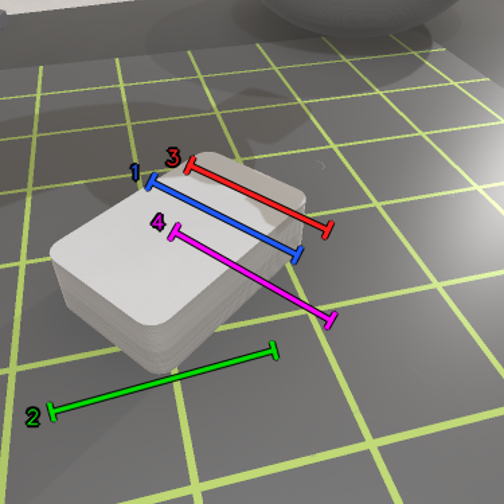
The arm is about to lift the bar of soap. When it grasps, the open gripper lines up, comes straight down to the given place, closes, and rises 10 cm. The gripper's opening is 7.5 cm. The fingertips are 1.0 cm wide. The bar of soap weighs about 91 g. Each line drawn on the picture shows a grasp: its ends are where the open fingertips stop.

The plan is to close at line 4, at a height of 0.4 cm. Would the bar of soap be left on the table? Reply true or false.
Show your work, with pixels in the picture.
Open fingertips: (174, 231) and (330, 320)
Way in: a finger hits the bar of soap at (177, 185).
Answer: true
